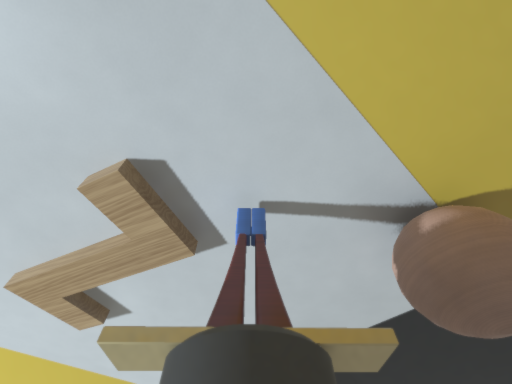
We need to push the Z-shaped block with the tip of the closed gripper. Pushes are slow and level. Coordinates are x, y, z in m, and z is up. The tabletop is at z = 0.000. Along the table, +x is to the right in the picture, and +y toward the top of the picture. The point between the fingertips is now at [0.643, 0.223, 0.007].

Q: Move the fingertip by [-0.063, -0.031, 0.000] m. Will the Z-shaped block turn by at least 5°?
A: No

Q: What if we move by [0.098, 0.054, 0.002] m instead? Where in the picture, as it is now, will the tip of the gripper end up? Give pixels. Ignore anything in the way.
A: [457, 130]

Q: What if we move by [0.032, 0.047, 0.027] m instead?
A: [327, 172]

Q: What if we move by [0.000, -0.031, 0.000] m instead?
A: [251, 247]

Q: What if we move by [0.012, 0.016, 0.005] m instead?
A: [272, 197]

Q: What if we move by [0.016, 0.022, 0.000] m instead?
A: [279, 183]
